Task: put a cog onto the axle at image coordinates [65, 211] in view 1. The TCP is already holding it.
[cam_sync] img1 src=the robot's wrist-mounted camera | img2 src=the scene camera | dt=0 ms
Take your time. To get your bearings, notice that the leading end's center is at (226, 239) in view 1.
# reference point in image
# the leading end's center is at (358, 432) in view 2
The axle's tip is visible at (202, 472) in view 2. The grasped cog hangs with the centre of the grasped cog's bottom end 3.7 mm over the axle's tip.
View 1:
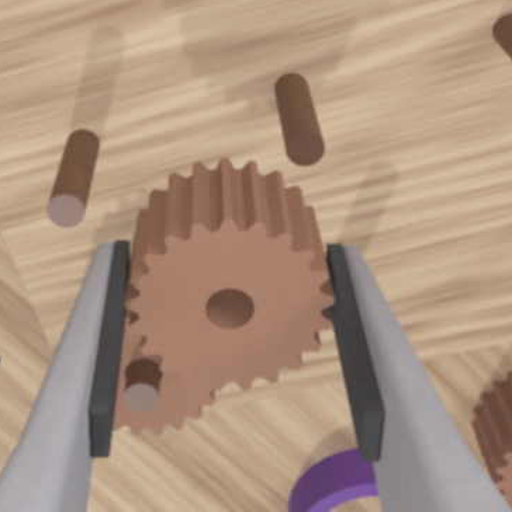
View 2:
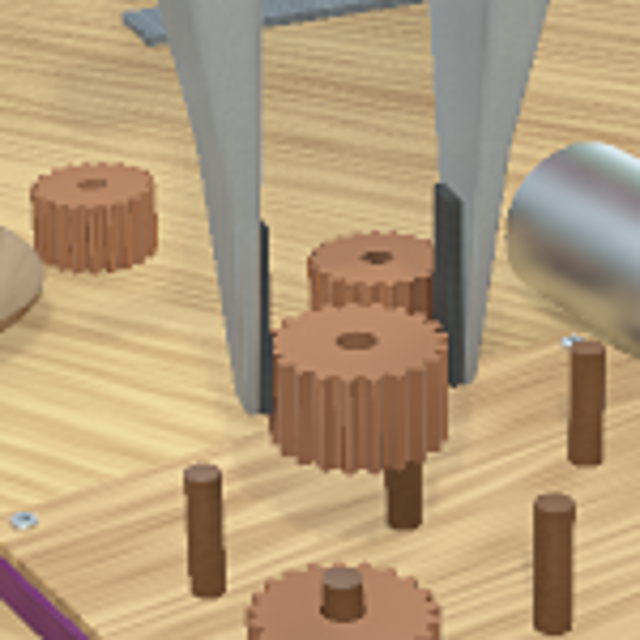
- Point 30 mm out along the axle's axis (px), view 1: (26, 363)
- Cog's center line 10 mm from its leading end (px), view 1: (228, 285)
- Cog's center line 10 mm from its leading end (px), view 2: (357, 370)
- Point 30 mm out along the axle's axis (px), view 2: (193, 282)
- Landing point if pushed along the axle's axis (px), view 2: (358, 455)
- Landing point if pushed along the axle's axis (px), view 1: (225, 224)

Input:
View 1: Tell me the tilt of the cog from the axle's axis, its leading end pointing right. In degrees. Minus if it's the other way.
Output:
0

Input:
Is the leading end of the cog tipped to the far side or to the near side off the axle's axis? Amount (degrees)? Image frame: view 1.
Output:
0 deg
